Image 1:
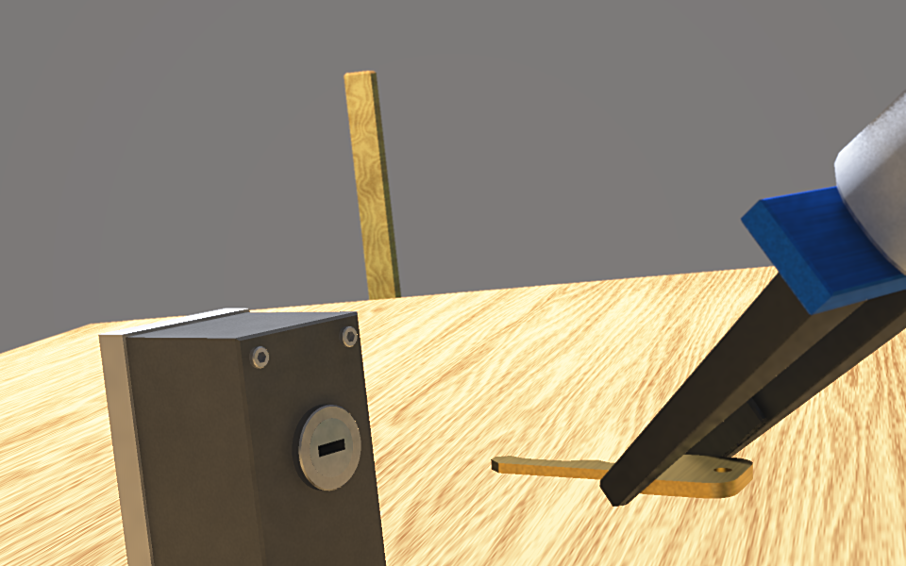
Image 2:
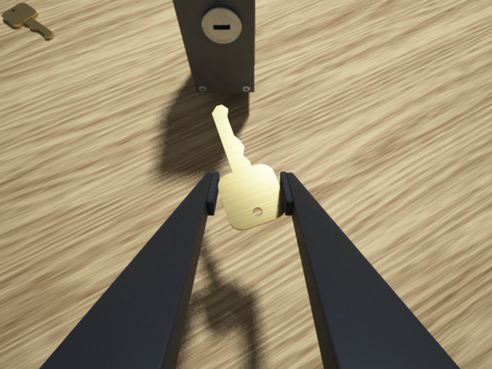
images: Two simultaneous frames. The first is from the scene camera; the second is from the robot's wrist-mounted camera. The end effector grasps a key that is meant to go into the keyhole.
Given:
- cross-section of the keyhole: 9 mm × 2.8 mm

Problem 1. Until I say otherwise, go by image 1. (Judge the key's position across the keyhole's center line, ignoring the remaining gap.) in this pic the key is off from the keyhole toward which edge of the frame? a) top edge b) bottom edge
b

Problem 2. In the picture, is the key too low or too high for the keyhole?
It's too low in the picture.

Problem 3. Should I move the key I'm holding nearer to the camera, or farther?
I should move it nearer.

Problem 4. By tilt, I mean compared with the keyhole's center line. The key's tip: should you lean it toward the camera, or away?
away

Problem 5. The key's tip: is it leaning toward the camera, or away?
toward
